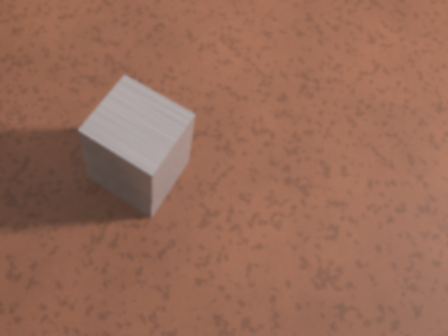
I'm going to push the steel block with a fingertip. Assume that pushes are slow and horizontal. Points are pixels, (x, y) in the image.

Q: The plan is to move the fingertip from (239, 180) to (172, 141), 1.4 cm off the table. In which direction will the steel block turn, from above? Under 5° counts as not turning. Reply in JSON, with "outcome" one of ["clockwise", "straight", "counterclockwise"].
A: {"outcome": "counterclockwise"}

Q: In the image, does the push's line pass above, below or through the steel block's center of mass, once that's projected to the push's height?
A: Above it

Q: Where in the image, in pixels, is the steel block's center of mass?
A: (138, 147)

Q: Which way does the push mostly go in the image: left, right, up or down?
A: left
